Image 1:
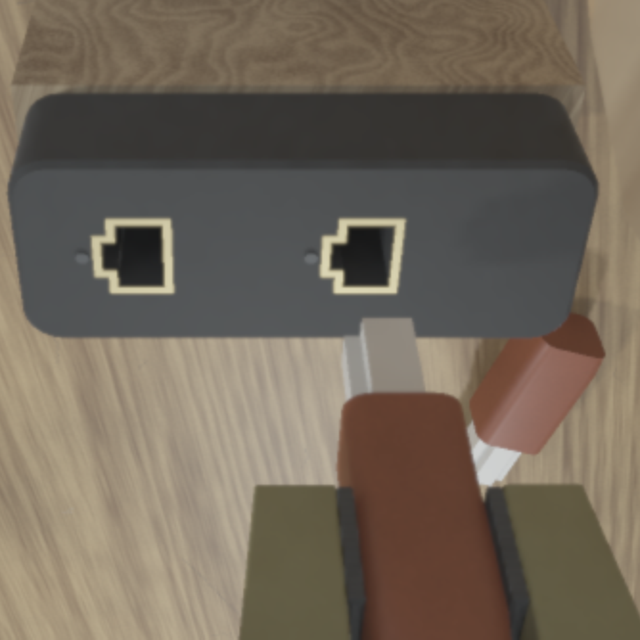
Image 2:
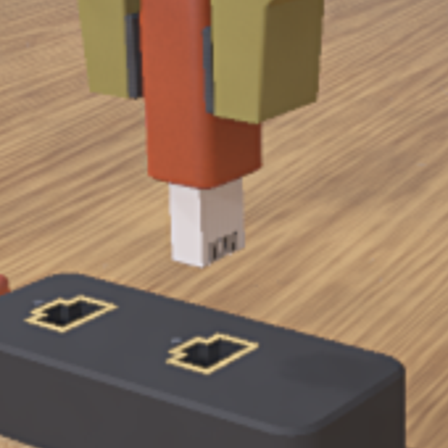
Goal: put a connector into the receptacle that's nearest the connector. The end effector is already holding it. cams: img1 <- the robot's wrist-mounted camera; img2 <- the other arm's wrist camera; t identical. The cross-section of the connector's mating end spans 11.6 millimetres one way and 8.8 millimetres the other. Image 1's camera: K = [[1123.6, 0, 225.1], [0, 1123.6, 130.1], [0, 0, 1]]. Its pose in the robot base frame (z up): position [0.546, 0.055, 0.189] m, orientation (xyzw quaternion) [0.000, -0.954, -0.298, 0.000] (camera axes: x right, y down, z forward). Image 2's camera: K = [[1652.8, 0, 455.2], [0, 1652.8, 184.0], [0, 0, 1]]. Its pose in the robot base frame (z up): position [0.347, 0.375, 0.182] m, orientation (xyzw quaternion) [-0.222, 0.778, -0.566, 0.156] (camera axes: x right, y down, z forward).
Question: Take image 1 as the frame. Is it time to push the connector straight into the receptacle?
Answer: Yes. It's lined up and straight, so push it straight in.
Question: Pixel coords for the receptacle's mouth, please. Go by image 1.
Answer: (368, 256)
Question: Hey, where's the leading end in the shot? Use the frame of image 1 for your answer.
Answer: (383, 348)
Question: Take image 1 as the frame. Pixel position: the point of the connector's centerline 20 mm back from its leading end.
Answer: (402, 468)
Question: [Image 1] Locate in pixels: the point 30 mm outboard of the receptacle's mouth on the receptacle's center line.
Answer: (393, 412)
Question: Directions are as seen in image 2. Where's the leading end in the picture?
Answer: (209, 254)
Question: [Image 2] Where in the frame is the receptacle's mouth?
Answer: (213, 353)
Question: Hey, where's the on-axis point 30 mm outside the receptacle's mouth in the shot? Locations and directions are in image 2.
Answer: (206, 193)
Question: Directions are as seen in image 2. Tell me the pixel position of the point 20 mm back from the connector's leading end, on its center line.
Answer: (204, 144)
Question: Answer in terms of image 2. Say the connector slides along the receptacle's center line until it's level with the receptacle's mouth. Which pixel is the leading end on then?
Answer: (213, 353)
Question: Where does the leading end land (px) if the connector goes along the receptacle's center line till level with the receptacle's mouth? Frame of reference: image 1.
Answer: (368, 256)
